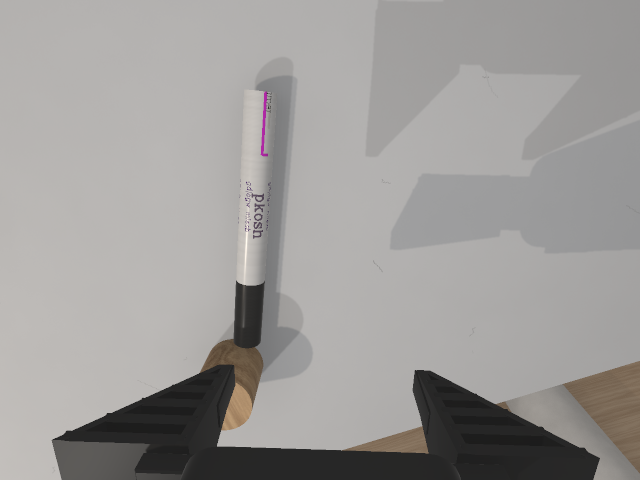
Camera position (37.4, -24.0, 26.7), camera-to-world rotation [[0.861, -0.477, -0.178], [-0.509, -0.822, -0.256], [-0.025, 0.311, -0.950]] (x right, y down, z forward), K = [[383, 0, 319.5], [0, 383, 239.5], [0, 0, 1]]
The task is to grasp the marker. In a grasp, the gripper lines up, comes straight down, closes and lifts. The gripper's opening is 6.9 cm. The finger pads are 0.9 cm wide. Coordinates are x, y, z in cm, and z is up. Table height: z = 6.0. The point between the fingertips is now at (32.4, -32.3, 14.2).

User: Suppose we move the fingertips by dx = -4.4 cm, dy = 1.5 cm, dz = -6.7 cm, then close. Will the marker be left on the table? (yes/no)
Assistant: yes

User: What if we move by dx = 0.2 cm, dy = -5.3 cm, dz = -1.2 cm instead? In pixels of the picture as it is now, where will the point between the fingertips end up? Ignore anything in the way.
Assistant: (387, 445)
